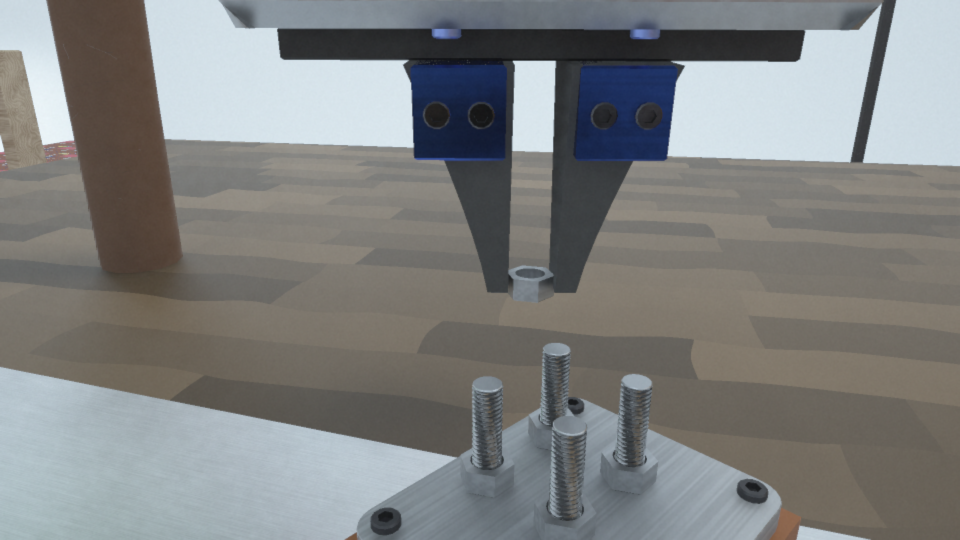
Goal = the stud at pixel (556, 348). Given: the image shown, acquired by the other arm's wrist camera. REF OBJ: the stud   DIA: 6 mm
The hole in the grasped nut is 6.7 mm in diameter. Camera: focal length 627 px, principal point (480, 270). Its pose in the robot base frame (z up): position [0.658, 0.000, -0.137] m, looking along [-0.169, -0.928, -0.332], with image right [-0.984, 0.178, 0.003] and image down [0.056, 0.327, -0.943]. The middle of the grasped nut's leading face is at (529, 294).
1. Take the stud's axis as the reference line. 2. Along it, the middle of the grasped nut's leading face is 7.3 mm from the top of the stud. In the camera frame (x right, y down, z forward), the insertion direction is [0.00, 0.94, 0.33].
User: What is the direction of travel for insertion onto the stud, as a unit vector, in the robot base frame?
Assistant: [0.00, 0.00, -1.00]
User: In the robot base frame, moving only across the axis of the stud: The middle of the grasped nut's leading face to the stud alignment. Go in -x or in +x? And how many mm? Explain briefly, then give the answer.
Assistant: Move right ≈ 6.4 mm, along [-0.96, 0.29, 0.00]
Move away from the camera ≈ -11.9 mm, along [-0.29, -0.96, 0.00]
x: 6.4 × -0.96 + -11.9 × -0.29 = -2.7 mm
Final answer: 2.7 mm -x
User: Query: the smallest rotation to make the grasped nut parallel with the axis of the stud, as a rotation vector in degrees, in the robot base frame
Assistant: [0, 0, 0]
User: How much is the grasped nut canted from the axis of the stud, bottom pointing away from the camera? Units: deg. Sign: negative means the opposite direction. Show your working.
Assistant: Bottom at (529, 294)
10 mm back along its center line: (530, 252)
If it were straight, that would be at (530, 252)
The difference has a component of 0.0 px toward the camera
At about 1.38 px/mm, that's 0.0 / 1.38 = 0.0 mm
Its upper end leans asin(0.0 / 10) = 0° that way
Final answer: 0
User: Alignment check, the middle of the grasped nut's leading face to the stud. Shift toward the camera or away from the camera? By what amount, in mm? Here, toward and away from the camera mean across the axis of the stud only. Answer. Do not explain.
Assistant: 11.9 mm toward
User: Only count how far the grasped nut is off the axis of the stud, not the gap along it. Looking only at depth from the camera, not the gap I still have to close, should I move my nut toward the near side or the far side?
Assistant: Toward the near side.
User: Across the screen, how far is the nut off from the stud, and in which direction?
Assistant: 6.4 mm to the left
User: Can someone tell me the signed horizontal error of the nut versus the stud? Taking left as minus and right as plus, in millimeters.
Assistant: -6.4 mm
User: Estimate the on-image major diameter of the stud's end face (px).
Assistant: 28
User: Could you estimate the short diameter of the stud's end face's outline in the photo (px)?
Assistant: 12
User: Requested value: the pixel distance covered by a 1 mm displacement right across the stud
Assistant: 4.8
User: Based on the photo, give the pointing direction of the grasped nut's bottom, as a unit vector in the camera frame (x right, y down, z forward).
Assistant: [0.00, 0.94, 0.33]
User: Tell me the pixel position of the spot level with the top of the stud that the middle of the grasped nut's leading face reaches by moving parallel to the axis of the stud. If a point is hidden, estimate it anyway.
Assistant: (528, 323)
